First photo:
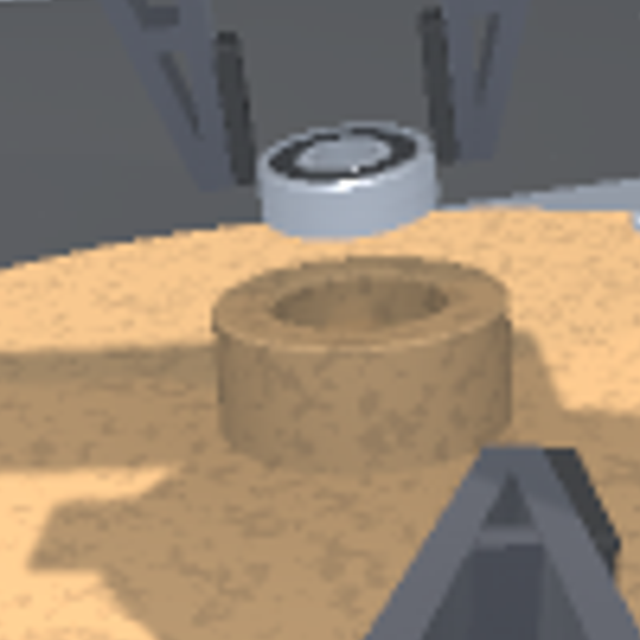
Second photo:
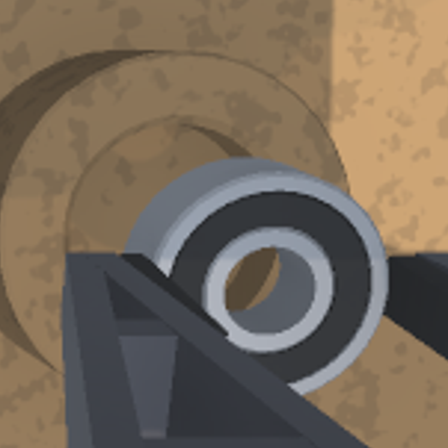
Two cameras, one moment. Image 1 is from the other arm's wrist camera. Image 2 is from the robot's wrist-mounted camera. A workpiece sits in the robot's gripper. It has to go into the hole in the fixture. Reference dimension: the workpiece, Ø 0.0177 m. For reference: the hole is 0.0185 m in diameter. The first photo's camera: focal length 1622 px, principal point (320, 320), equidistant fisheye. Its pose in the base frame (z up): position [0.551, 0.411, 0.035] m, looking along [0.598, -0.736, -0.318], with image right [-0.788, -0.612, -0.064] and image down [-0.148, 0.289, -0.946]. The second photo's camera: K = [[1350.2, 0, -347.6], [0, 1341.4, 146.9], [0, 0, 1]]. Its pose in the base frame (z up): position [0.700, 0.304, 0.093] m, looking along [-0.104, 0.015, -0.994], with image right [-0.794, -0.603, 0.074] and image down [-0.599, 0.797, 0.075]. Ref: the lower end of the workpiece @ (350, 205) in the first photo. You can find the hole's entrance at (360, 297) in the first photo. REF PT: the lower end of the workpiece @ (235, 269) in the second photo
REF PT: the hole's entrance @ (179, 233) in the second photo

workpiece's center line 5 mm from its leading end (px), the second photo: (266, 288)
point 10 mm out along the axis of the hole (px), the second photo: (239, 251)
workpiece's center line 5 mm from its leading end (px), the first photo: (344, 158)
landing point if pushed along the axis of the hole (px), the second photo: (174, 249)
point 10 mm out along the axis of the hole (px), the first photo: (354, 204)
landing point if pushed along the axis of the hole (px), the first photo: (356, 302)

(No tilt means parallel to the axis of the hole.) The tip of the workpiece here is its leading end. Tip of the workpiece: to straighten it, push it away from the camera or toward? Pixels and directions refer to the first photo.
Toward

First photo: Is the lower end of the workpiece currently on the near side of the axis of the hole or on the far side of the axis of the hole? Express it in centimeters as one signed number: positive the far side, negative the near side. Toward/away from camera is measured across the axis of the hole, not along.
-0.1

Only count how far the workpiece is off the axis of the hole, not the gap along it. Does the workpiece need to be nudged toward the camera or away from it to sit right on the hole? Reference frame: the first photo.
Away from it
